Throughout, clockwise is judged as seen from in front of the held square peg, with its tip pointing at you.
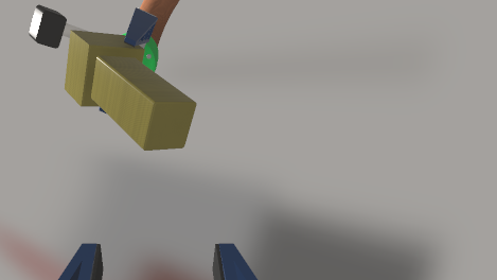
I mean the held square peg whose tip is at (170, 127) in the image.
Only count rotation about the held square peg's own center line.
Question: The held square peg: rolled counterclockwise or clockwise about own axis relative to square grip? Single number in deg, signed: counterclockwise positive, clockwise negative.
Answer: 12
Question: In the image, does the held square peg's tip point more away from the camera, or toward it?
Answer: Toward
